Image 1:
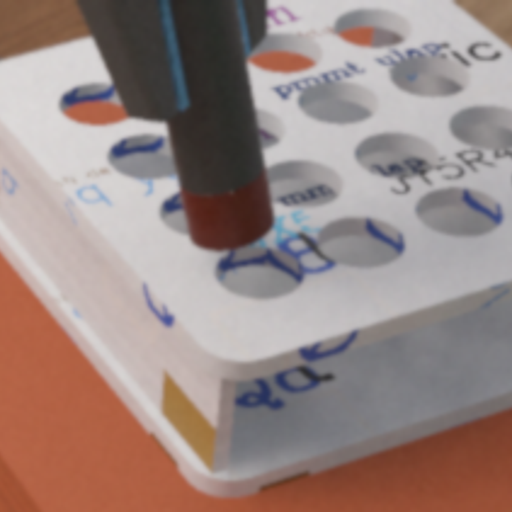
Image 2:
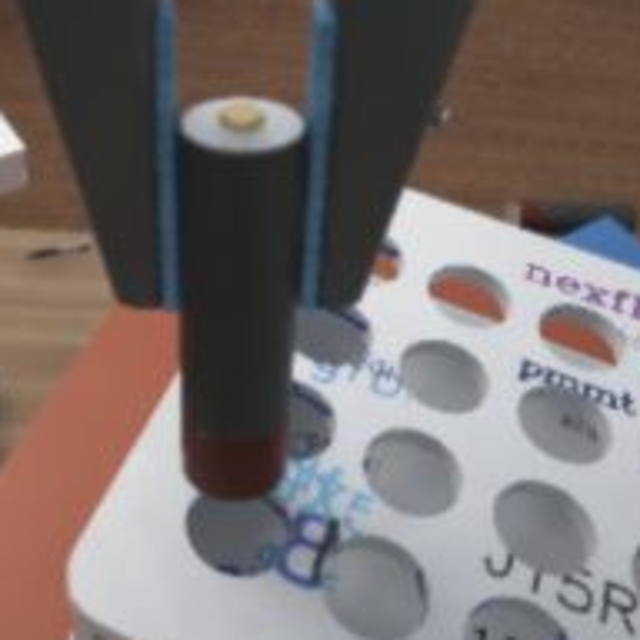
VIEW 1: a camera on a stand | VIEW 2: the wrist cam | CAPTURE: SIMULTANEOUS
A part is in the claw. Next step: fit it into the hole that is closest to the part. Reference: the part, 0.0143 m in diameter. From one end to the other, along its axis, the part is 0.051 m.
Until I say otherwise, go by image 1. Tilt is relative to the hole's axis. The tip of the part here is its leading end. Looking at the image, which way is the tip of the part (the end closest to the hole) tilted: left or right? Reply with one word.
right
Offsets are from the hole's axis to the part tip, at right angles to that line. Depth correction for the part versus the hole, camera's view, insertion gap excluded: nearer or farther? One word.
nearer
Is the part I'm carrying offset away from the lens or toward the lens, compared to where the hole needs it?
It's offset away from the lens.
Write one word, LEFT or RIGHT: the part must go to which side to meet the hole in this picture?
RIGHT
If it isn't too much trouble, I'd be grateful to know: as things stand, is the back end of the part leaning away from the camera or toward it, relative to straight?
Away
